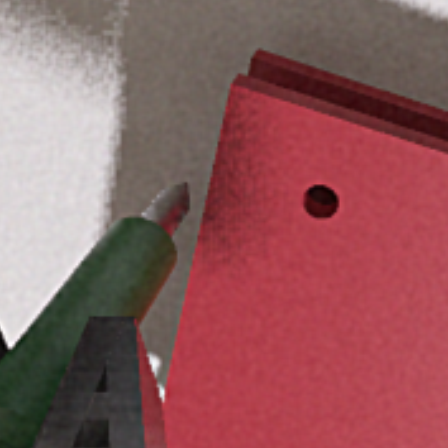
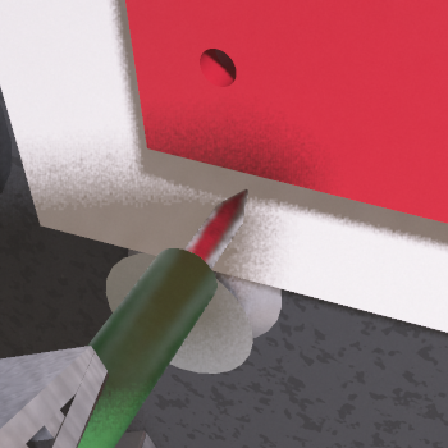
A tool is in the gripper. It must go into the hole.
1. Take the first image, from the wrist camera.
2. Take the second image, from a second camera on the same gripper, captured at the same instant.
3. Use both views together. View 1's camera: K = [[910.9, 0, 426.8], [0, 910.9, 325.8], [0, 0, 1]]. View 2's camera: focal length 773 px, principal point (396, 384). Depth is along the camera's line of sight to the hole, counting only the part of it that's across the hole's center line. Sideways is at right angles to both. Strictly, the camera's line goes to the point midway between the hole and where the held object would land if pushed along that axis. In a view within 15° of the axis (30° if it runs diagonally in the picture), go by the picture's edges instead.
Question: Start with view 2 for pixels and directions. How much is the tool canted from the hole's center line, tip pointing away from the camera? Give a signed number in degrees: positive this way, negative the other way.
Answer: 0
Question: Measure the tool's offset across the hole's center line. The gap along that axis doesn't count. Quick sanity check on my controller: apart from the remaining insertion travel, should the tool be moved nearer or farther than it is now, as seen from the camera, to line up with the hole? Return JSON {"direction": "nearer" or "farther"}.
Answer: {"direction": "nearer"}
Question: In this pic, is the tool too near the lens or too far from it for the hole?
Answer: Too far
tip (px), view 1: (186, 184)
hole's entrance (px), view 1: (320, 202)
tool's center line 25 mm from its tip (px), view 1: (137, 254)
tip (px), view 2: (246, 190)
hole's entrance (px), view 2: (218, 68)
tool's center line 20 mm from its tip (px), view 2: (197, 259)
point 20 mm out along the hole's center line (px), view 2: (158, 131)
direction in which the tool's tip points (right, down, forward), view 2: [0.25, -0.70, 0.66]
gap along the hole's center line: 0.0002 m
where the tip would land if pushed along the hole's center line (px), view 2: (246, 190)
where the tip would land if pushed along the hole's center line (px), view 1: (186, 183)
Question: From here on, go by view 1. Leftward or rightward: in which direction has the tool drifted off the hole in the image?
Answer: Leftward
